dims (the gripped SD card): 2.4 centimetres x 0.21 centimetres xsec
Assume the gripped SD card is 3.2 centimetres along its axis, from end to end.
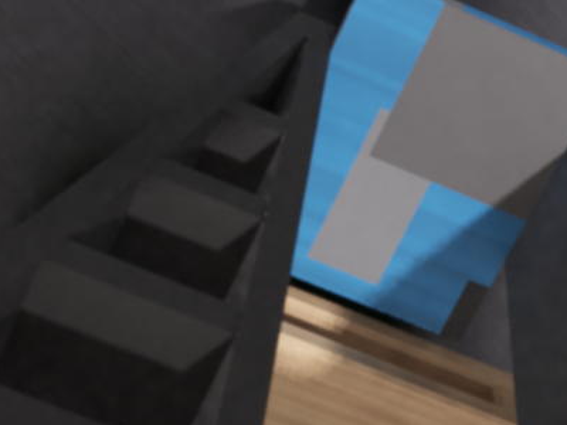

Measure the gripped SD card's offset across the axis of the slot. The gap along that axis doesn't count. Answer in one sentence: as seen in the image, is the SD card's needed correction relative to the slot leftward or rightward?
Its needed correction is rightward.

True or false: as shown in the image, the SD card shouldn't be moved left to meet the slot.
True

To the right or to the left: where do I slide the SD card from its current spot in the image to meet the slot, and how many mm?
To the right, 5.9 mm

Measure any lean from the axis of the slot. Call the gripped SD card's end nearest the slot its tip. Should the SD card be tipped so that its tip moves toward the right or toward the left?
Its tip should move toward the left.

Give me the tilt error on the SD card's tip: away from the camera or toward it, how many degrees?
Toward the camera, 2°

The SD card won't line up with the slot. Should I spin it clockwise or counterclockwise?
Spin it 2° counterclockwise.

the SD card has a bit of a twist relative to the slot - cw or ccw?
cw
